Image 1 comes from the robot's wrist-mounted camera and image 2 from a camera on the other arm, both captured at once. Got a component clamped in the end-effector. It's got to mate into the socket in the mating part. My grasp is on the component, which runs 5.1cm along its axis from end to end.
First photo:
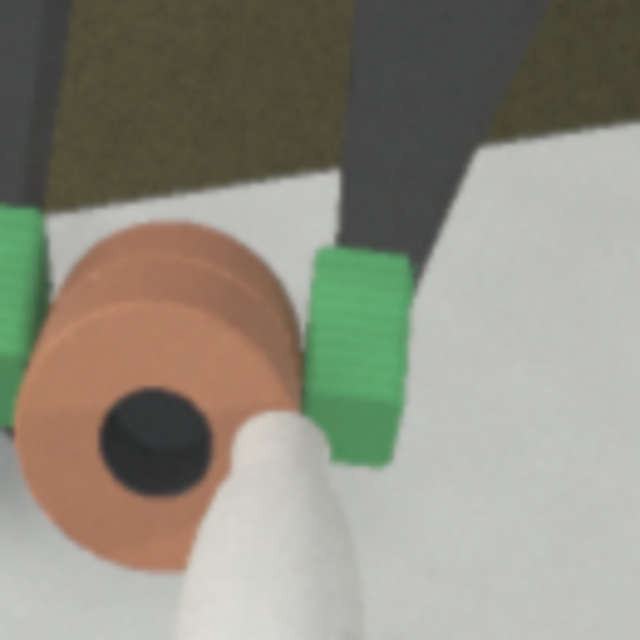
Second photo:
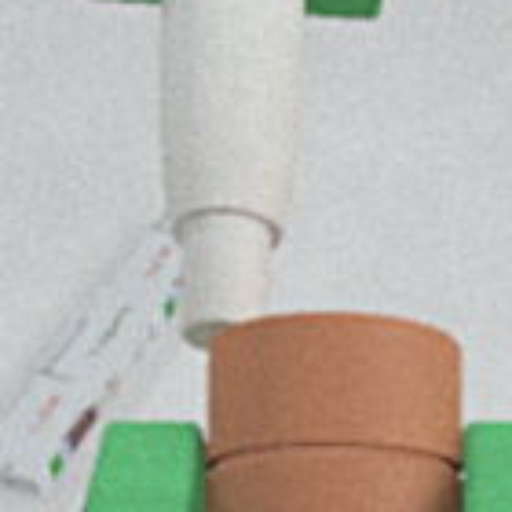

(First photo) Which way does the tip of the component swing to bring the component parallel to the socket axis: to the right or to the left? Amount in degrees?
right, 1 degree
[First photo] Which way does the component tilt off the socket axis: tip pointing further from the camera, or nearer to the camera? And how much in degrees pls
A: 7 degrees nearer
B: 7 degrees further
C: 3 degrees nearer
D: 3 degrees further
A
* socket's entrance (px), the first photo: (156, 444)
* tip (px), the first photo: (281, 453)
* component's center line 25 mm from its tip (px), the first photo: (271, 626)
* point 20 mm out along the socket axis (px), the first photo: (135, 546)
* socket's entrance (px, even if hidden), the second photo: (335, 347)
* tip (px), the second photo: (223, 338)
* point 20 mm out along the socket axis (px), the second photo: (337, 138)
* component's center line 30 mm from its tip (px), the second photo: (232, 50)
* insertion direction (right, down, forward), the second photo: [0.00, 0.99, -0.15]
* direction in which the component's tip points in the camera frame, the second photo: [0.01, 0.96, -0.28]
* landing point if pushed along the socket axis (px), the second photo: (223, 344)
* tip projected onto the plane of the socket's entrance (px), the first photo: (281, 450)
